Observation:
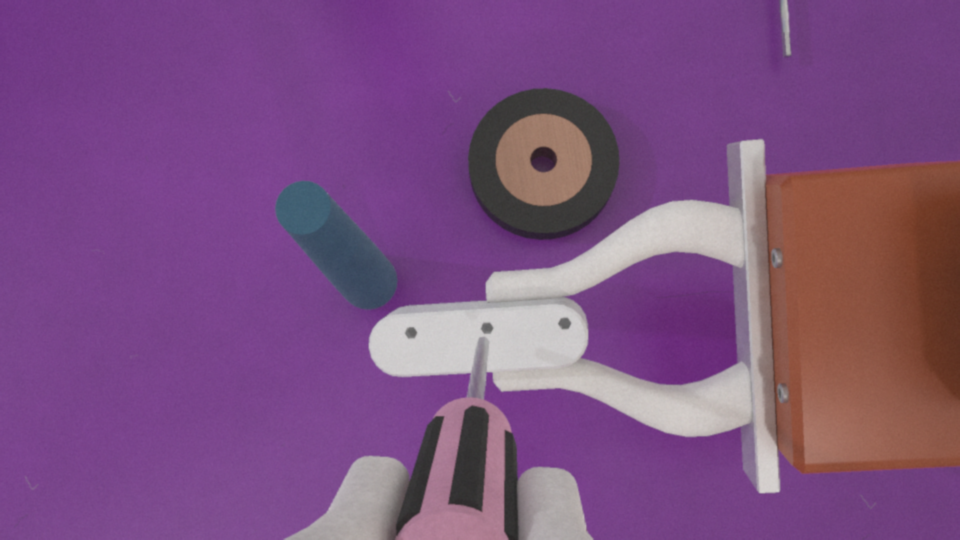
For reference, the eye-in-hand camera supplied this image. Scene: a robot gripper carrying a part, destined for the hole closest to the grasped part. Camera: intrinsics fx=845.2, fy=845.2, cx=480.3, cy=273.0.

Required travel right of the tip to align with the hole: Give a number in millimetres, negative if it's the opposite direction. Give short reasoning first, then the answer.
Tip at (483, 342), hole at (487, 328)
Gap along the axis ≈ 10.4 mm
Pushed straight in, it lands at (487, 334)
Its miss has a component of 0.5 px right
Scale that way ≈ 3.8 px/mm
Offset = 0.5 / 3.8 = 0.1 mm
Answer: -0.1
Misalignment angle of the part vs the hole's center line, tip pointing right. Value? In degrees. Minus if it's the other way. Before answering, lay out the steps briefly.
Tip at (483, 342)
50 mm back along its center line: (475, 395)
If it were straight, that would be at (454, 392)
The difference has a component of 21.5 px right
At about 5.18 px/mm, that's 21.5 / 5.18 = 4.2 mm
Its tail end leans asin(4.2 / 50) = 5° that way, so its tip points left
Answer: -5
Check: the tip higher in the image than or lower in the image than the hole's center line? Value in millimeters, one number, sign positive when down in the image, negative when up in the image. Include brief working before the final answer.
Tip at (483, 342), hole at (487, 328)
Gap along the axis ≈ 10.4 mm
Pushed straight in, it lands at (487, 334)
Its miss has a component of 6.2 px down in the image
Scale that way ≈ 3.76 px/mm
Offset = 6.2 / 3.76 = 1.6 mm
Answer: 1.6
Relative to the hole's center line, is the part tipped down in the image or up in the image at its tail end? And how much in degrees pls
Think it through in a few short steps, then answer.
Tip at (483, 342)
50 mm back along its center line: (475, 395)
If it were straight, that would be at (454, 392)
The difference has a component of 2.7 px down in the image
At about 5.11 px/mm, that's 2.7 / 5.11 = 0.5 mm
Its tail end leans asin(0.5 / 50) = 1° that way, so its tip points up in the image
Answer: 1 deg down
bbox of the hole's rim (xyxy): [480, 322, 493, 334]
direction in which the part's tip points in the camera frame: [0.03, -0.12, 0.99]
